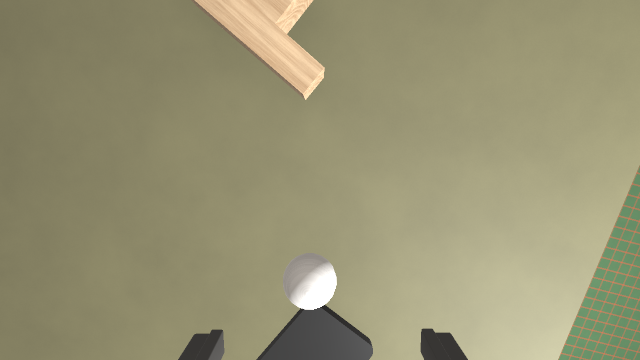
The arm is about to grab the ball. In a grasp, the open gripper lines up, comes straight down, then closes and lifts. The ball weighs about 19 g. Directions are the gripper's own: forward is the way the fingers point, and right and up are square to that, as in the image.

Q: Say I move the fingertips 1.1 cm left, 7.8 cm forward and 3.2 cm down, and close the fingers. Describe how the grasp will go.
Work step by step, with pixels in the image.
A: Open fingertips: [245, 309] and [368, 308]
Their height above the table: 2.3 cm
Way in: clear.
The fingers overlap it by 0.8 cm from their tips.
They meet a corner or a slope.
That's too steep for friction to hold.
Answer: It slips out as the fingers close.

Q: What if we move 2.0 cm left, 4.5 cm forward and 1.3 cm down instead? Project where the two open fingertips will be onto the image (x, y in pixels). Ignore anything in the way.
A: [216, 310] and [363, 309]

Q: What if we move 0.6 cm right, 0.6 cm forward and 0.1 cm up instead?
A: [240, 331] and [428, 330]

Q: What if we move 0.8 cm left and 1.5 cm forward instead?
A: [217, 321] and [395, 320]

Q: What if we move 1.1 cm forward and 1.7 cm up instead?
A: [229, 294] and [414, 293]

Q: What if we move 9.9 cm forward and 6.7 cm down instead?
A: [266, 333] and [377, 332]

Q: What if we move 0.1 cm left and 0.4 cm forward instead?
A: [224, 335] and [415, 334]
